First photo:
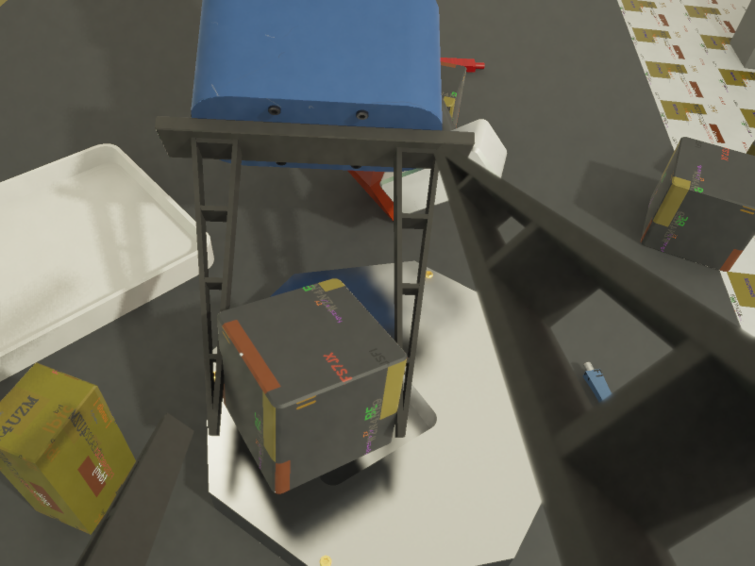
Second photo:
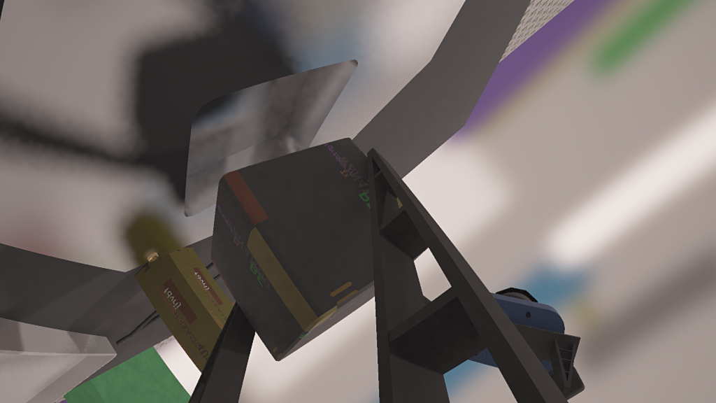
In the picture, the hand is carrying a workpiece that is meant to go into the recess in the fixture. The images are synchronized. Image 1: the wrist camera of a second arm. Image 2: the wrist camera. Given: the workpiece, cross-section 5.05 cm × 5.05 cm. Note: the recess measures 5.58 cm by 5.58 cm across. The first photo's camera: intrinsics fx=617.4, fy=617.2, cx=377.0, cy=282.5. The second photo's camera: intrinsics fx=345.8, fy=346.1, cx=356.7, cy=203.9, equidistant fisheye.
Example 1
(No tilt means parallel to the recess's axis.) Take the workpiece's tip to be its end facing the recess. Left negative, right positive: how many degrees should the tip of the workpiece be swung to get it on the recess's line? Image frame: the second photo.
-2°
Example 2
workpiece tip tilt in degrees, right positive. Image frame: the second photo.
2
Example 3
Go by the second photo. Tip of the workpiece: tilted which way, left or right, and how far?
2° to the right
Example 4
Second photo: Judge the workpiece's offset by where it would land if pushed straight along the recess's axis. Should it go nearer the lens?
Yes
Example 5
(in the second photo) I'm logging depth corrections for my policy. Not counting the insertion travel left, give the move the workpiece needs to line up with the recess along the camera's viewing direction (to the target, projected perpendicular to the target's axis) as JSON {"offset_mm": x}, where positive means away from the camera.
{"offset_mm": -21.2}
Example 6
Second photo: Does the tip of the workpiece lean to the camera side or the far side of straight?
It leans to the far side, by 11°.
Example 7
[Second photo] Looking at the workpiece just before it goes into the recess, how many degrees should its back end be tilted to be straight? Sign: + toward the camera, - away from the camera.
-11°
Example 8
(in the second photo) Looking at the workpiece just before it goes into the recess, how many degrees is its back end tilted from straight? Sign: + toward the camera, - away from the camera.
+11°
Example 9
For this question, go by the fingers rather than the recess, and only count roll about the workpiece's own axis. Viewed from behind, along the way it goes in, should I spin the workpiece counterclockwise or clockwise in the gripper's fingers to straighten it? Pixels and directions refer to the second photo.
clockwise
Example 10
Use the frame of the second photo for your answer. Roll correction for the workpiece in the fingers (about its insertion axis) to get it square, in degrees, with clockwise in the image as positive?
30°
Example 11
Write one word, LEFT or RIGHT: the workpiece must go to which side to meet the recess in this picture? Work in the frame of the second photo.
RIGHT
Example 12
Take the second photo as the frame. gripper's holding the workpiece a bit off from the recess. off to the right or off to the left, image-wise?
to the left
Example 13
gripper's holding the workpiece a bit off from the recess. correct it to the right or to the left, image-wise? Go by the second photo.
to the right
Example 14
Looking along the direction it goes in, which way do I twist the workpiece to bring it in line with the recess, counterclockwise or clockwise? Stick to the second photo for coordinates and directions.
Twist it 2° counterclockwise.
